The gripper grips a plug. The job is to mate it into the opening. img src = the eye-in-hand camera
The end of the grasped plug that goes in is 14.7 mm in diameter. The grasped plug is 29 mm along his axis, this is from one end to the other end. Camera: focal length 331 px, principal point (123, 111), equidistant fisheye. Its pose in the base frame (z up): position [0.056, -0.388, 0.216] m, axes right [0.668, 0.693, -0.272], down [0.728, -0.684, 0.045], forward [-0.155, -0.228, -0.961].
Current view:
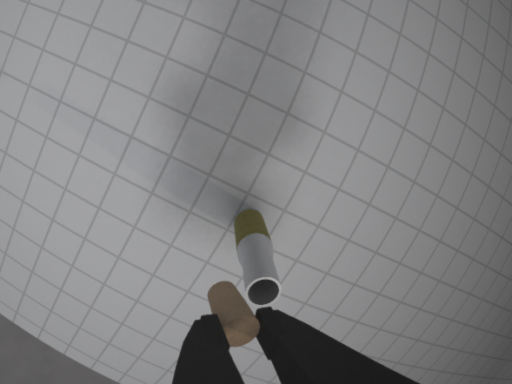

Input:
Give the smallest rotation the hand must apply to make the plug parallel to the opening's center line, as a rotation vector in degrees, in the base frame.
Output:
[11, -10, 0]

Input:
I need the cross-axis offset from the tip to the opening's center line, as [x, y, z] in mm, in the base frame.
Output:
[20.4, 10.0, 0.0]

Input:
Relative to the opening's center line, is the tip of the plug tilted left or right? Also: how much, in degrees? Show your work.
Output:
Tip at (221, 293)
20 mm back along its center line: (233, 319)
If it were straight, that would be at (221, 320)
The difference has a component of 12.9 px right
At about 2.58 px/mm, that's 12.9 / 2.58 = 5.0 mm
Its tail end leans asin(5.0 / 20) = 14° that way, so its tip points left
So: Left, 14°

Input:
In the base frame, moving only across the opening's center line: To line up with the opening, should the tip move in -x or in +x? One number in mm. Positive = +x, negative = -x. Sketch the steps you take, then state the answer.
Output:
Move right ≈ 19.2 mm, along [0.53, 0.85, 0.00]
Move away from the camera ≈ 12.1 mm, along [0.85, -0.53, 0.00]
x: 19.2 × 0.53 + 12.1 × 0.85 = 20.5 mm
So: 20.5

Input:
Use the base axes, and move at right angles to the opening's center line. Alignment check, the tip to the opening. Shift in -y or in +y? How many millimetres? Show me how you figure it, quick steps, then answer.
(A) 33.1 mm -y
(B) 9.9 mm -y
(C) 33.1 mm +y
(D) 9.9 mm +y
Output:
Move right ≈ 19.2 mm, along [0.53, 0.85, 0.00]
Move away from the camera ≈ 12.1 mm, along [0.85, -0.53, 0.00]
y: 19.2 × 0.85 + 12.1 × -0.53 = 9.9 mm
So: D

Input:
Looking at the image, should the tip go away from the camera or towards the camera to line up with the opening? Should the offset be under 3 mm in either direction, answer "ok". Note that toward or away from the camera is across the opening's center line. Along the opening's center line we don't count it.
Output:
Away

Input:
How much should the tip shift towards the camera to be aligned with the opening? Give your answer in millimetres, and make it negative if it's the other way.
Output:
-12.1

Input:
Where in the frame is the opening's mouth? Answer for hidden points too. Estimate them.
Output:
(263, 292)

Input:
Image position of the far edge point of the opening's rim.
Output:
(264, 304)

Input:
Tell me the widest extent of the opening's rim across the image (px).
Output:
32 px

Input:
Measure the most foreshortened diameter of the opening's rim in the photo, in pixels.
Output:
25 px

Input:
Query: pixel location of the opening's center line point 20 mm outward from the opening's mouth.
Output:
(267, 316)

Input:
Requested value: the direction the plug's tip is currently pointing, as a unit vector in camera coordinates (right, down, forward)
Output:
[0.02, -0.03, 1.00]

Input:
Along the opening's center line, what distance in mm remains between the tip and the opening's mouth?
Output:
13.3 mm

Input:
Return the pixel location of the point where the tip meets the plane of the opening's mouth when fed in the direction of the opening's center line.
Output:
(222, 278)
